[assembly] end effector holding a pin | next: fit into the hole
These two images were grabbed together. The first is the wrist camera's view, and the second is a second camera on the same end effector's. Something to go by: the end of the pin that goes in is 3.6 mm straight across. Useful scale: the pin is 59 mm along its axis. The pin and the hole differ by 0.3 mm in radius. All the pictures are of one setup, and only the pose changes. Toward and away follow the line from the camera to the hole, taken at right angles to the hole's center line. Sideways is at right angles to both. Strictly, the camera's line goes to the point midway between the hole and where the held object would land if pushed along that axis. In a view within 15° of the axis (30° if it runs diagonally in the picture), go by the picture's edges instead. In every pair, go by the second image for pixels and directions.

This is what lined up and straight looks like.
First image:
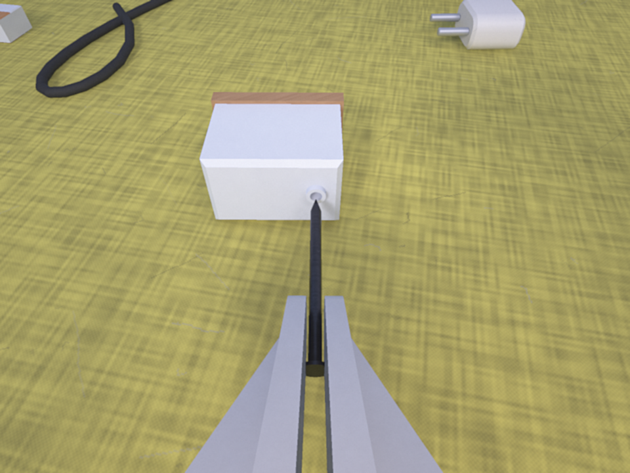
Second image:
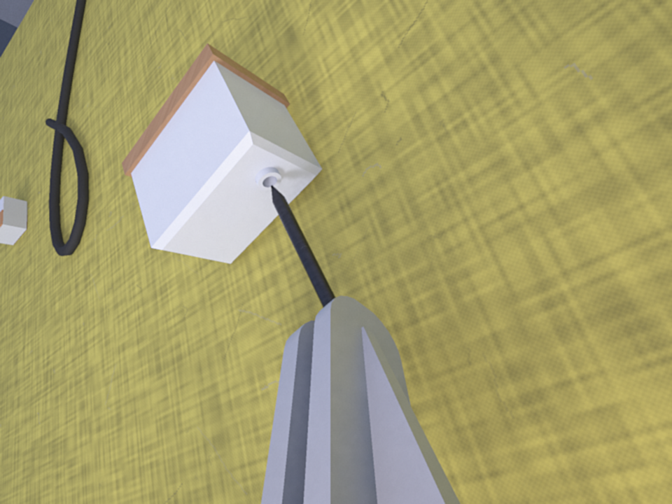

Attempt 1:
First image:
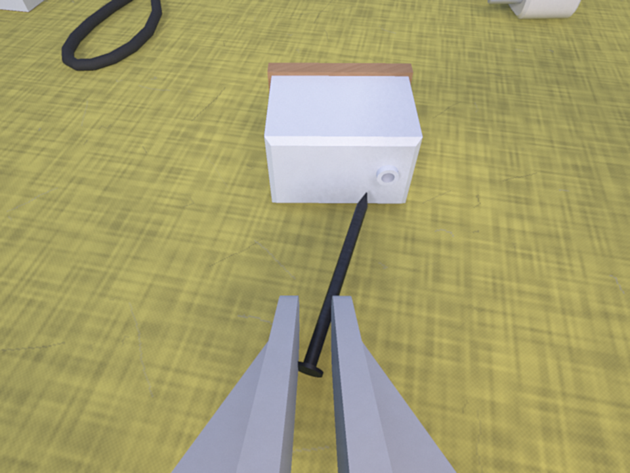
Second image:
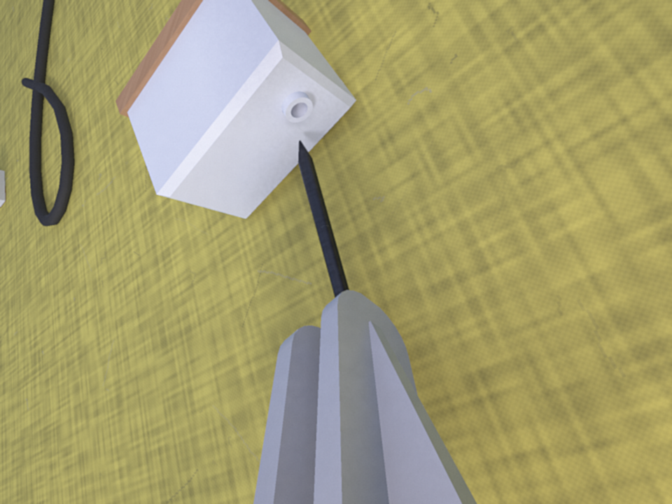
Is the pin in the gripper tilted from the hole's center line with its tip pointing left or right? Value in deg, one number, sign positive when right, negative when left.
14.8
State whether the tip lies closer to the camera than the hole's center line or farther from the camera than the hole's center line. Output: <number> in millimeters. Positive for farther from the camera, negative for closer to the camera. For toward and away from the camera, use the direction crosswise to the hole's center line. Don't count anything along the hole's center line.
7.6
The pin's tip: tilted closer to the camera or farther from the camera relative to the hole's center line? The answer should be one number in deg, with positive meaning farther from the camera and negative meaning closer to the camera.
-11.7
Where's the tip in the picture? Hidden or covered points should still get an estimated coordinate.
[299, 140]
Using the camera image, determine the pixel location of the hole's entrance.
[299, 110]
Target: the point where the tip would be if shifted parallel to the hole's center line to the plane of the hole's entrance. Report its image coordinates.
[298, 138]
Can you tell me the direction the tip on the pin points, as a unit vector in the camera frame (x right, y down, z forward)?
[-0.26, -0.94, 0.24]

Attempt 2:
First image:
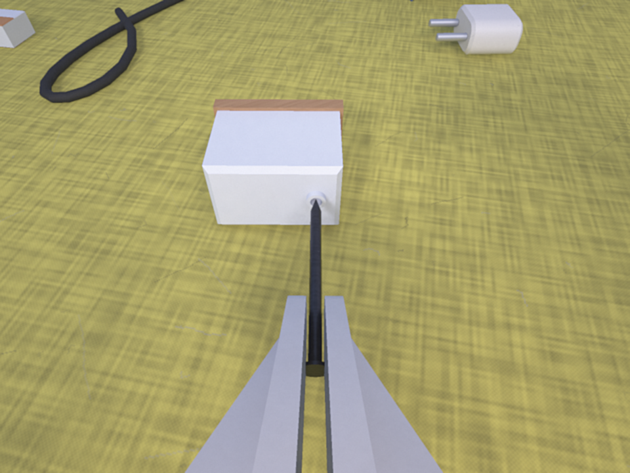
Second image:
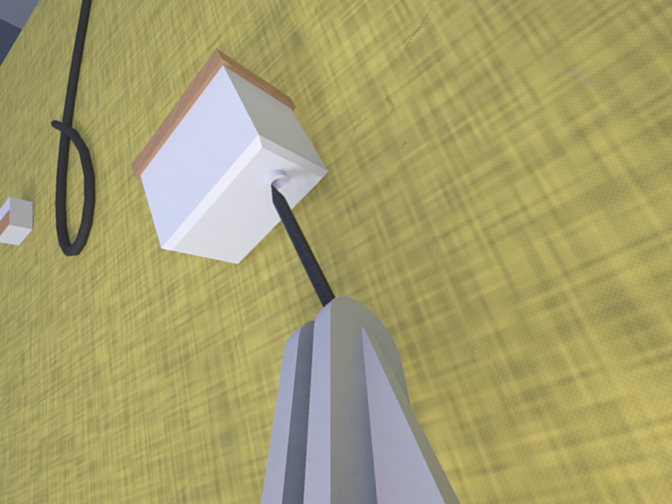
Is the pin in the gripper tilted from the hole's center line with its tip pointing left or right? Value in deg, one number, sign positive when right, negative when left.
0.0
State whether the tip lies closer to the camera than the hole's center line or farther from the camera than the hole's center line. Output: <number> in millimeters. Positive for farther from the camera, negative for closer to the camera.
-2.8
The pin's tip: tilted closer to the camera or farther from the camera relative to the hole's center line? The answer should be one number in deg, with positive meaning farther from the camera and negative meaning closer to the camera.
0.0
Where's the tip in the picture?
[271, 185]
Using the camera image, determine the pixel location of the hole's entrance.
[277, 183]
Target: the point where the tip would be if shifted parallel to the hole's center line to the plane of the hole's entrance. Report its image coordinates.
[269, 180]
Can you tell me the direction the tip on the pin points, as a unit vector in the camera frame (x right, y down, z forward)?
[-0.41, -0.77, 0.49]

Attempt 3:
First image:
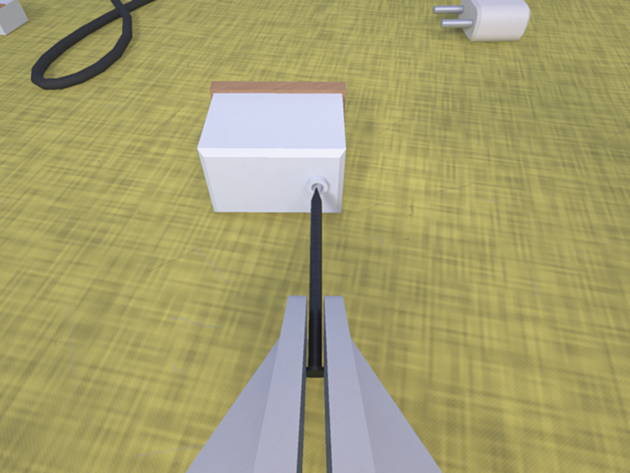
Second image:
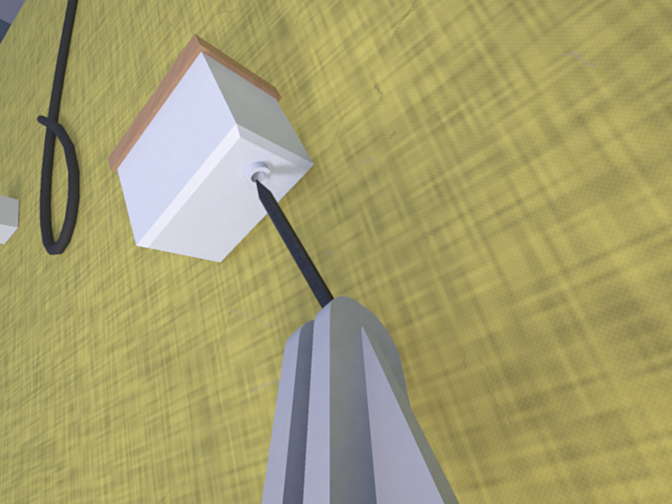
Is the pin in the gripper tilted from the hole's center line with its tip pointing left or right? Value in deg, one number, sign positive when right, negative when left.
-4.0
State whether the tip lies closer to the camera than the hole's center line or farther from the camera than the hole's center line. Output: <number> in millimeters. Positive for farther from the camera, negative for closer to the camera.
-0.8
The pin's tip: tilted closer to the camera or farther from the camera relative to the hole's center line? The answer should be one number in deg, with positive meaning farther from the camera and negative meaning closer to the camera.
-6.7
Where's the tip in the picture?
[256, 180]
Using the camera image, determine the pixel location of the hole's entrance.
[258, 176]
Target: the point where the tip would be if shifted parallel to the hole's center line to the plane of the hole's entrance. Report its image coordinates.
[254, 176]
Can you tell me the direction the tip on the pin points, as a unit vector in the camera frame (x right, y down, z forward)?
[-0.49, -0.78, 0.38]

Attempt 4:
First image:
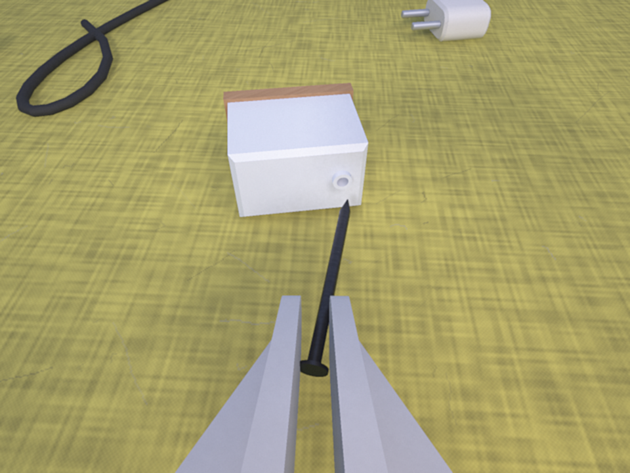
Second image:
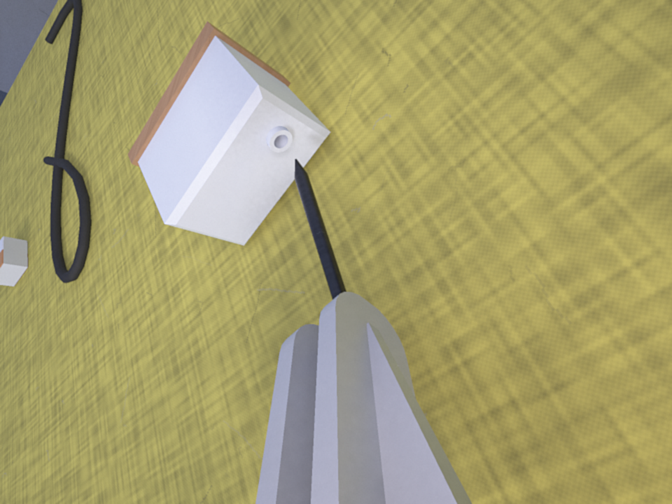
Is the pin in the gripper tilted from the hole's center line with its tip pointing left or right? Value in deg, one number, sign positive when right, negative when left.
17.4
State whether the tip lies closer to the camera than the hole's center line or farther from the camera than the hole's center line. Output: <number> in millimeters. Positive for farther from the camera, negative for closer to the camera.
0.1
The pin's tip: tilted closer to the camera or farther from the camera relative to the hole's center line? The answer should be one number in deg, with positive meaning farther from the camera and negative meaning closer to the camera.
-8.9
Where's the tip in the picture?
[295, 159]
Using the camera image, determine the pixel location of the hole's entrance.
[281, 141]
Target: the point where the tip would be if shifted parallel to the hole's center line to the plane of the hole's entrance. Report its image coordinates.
[281, 141]
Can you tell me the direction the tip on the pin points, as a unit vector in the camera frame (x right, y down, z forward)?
[-0.29, -0.87, 0.39]
